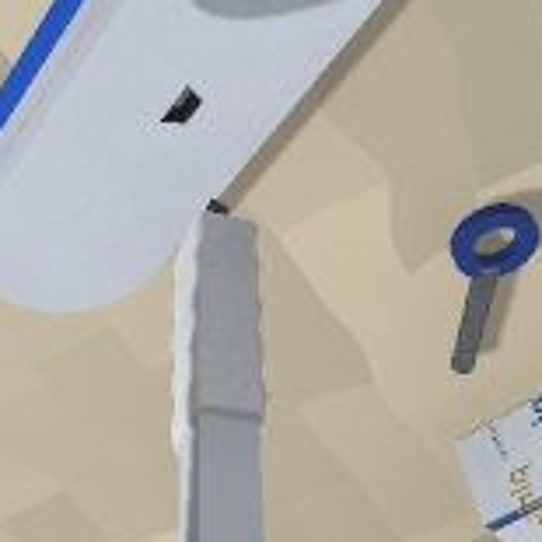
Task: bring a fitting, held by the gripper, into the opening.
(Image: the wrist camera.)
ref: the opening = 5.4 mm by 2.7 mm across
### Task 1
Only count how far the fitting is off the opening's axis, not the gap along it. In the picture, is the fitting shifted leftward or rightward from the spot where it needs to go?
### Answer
It's shifted leftward.
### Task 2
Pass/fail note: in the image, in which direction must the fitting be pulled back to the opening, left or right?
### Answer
Right
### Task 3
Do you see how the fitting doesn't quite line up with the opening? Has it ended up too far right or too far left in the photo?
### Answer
It's ended up too far left.
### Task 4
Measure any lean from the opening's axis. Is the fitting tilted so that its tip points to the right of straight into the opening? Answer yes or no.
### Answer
yes
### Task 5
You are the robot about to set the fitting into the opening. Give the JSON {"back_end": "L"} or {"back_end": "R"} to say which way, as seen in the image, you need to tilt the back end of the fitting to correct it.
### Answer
{"back_end": "R"}
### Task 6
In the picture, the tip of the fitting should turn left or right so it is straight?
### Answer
left
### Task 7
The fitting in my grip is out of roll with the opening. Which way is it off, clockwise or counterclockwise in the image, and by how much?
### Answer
Counterclockwise, by 19°.
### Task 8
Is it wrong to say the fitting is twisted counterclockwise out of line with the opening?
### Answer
No
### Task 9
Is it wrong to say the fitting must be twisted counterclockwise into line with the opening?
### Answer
Yes
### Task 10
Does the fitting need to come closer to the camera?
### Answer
Yes.
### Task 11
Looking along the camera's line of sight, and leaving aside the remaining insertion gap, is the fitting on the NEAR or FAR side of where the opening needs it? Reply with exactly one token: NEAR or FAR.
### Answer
FAR
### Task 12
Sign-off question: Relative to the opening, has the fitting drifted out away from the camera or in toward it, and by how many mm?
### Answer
Out away from the camera, 1.1 mm
